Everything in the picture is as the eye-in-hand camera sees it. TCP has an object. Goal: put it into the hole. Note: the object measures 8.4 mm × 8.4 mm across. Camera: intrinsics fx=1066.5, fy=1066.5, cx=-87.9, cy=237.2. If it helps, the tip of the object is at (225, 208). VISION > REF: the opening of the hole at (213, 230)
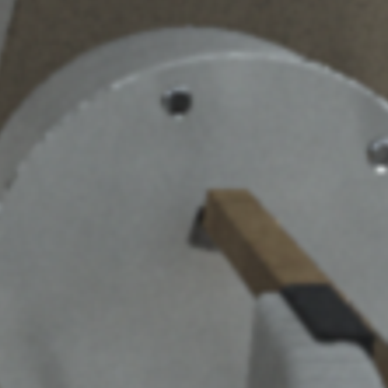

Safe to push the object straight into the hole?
No. Swing the object's rear end 2.7 degrees toward the top of the picture, pivoting on its leading end. Twist it 14.8 degrees clockwise, as seen from its rear end. Move the object 2 mm left and 5 mm toward the bottom of the picture. Then push it straight in.
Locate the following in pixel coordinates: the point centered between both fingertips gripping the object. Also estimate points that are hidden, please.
(354, 366)
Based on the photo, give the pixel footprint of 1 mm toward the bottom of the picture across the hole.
4.8
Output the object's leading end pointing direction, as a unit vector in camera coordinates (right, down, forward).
[0.01, -0.35, 0.94]
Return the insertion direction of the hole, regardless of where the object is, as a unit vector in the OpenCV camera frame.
[0.02, -0.31, 0.95]
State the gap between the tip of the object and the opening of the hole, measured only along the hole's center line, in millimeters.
2 mm
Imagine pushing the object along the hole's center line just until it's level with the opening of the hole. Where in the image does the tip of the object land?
(223, 206)
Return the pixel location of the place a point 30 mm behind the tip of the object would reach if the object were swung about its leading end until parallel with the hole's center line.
(271, 258)
